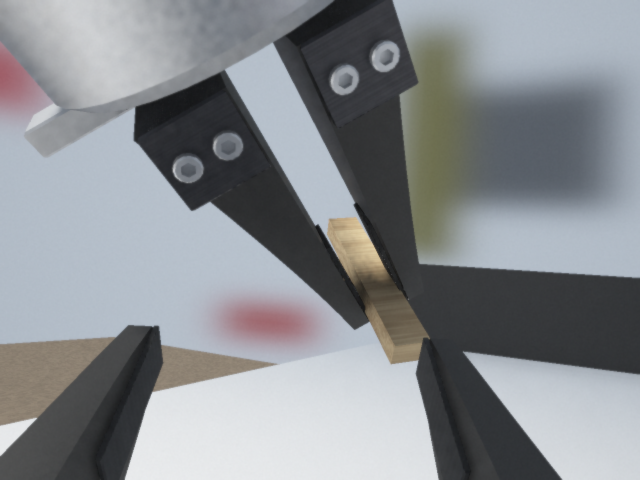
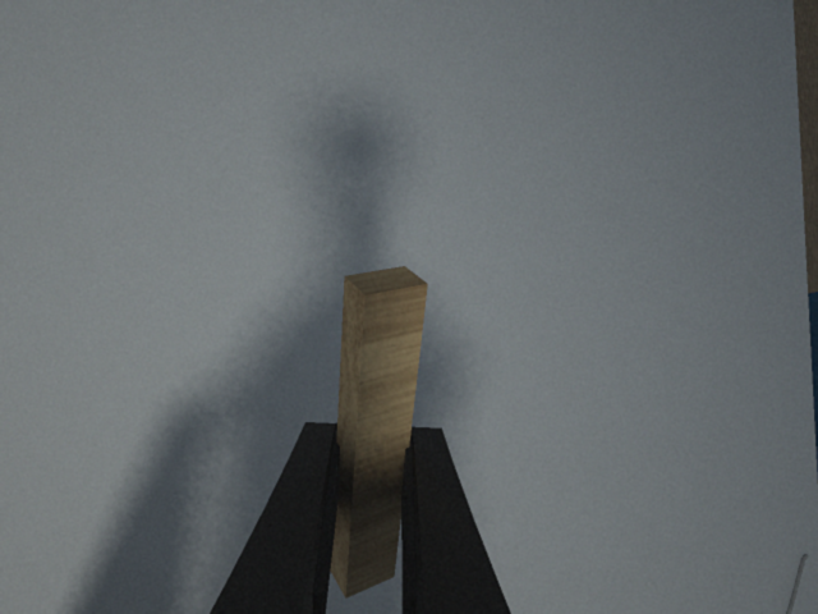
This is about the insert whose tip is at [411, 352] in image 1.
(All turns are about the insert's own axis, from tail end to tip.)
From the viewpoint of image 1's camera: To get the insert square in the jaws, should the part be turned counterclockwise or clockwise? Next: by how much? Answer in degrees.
Counterclockwise, 30°
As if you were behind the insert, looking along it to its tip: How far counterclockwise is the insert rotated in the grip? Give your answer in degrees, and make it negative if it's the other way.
+30
